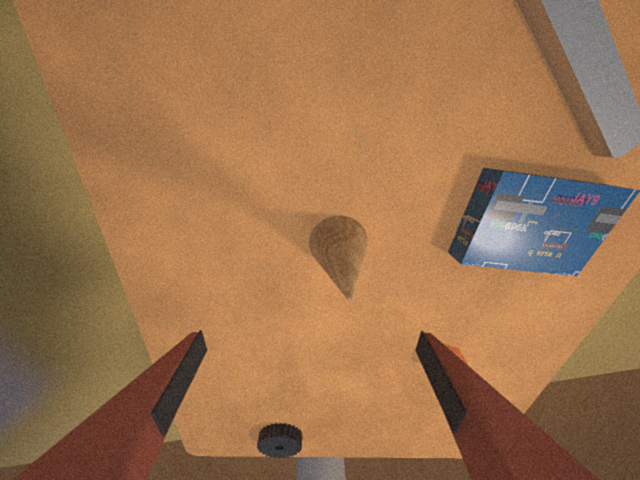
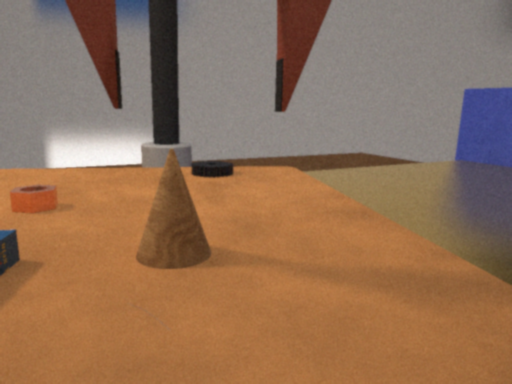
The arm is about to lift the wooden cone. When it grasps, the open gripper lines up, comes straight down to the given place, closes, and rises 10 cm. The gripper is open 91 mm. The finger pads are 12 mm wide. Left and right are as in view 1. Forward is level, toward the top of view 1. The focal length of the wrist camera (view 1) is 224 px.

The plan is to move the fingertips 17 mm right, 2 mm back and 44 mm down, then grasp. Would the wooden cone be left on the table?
No.

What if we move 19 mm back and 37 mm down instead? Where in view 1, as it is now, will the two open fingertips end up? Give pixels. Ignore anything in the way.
(239, 311) and (387, 311)
